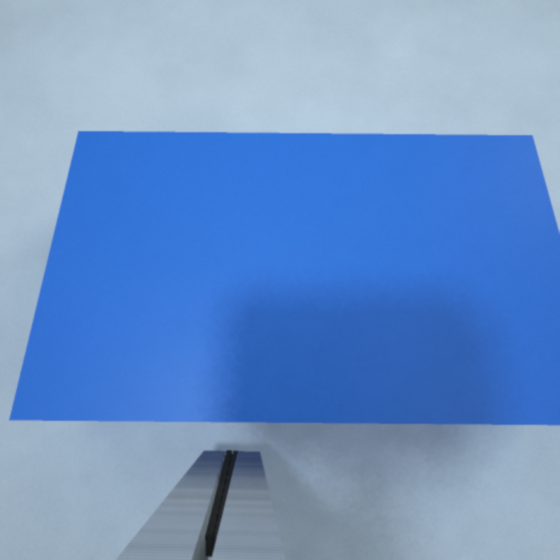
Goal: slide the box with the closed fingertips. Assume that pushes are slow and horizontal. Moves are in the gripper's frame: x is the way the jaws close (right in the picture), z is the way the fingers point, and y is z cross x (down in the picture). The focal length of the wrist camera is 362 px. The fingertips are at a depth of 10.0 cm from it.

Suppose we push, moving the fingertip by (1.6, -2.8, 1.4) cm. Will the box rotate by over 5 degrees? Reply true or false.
false

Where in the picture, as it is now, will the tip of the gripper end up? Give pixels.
(290, 346)
